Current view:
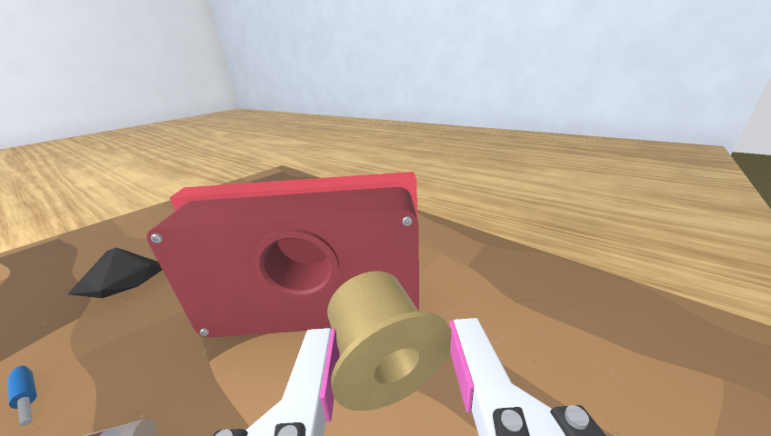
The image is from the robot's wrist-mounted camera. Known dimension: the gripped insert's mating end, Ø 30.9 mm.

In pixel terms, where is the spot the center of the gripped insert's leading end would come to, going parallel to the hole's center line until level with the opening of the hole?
[367, 254]
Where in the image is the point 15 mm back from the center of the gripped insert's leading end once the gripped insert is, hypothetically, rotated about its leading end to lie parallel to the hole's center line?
[365, 333]
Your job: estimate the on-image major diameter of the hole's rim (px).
67
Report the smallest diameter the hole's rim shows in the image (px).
51
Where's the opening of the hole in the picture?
[295, 267]
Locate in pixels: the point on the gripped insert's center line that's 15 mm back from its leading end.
[380, 331]
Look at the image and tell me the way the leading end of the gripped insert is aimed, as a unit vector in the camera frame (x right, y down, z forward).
[-0.39, -0.46, 0.80]
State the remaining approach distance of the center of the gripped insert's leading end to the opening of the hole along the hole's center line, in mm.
33 mm
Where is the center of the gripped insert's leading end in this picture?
[366, 302]
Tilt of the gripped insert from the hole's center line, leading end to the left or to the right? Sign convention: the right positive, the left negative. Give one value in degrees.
-21
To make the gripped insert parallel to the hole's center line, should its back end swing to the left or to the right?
left
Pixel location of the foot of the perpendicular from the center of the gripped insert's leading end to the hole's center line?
[277, 318]
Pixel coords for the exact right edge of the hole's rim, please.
[328, 273]
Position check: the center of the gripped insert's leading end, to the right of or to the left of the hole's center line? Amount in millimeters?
33 mm right
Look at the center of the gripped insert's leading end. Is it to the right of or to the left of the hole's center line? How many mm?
33 mm right
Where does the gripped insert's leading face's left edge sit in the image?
[328, 306]
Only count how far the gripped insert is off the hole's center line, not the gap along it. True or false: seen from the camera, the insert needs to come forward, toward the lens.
False
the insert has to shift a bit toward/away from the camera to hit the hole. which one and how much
away, 16 mm
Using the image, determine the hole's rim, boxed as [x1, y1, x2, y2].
[262, 240, 328, 292]
